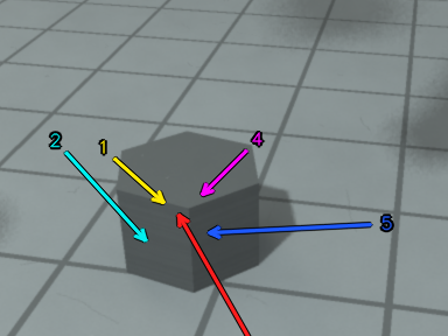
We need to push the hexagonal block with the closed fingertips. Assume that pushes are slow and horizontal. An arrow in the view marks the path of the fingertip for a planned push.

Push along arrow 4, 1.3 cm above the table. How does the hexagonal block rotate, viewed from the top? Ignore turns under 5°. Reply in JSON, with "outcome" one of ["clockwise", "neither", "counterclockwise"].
{"outcome": "neither"}
